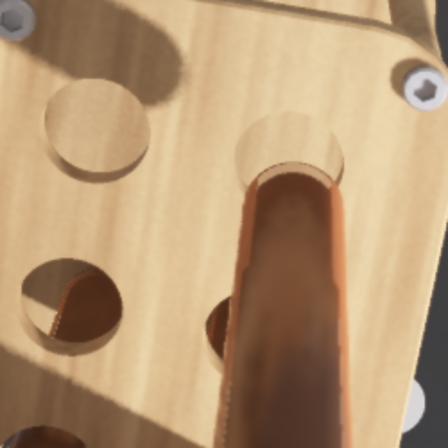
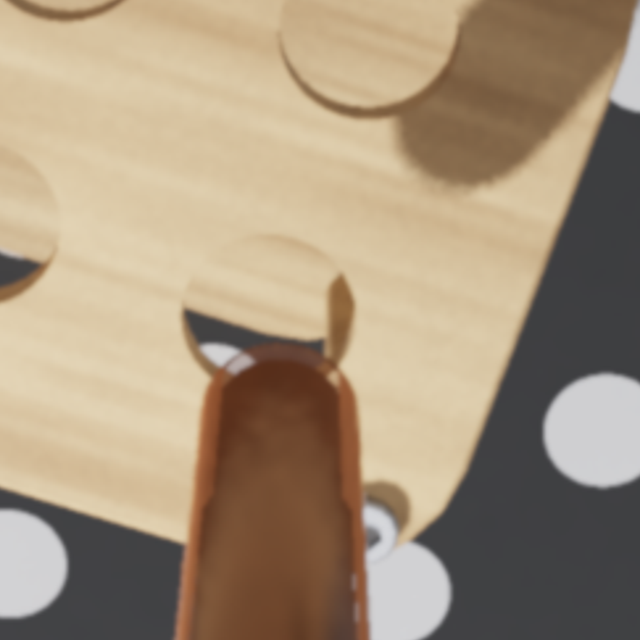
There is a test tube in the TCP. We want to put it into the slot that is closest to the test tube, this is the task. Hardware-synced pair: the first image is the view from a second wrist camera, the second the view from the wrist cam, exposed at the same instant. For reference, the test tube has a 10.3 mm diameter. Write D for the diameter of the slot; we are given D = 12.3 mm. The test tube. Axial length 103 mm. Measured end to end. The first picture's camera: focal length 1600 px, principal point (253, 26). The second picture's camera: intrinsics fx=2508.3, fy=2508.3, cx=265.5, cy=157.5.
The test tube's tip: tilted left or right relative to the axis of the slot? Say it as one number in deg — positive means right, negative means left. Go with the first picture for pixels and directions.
0
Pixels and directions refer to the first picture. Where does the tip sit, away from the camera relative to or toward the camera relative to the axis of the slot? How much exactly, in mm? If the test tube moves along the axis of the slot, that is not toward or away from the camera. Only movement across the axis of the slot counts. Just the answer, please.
1.1 mm toward
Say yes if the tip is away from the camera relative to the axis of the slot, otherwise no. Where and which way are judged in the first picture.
No
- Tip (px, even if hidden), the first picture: (293, 205)
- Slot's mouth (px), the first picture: (288, 164)
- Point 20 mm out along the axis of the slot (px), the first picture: (284, 237)
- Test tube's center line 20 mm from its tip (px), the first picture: (289, 292)
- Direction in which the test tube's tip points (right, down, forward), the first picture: [0.04, -0.28, 0.96]
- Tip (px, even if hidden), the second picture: (279, 411)
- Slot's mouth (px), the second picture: (268, 317)
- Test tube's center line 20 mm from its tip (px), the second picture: (276, 550)
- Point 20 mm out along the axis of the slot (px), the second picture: (263, 432)
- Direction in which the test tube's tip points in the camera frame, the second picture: [0.02, -0.29, 0.96]
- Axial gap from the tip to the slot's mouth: 14.5 mm
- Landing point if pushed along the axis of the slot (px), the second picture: (282, 330)
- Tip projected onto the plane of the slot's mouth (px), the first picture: (295, 155)
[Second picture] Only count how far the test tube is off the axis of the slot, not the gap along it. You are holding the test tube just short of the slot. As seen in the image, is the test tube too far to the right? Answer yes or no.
Yes
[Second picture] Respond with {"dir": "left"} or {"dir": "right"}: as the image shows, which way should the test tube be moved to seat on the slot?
{"dir": "left"}
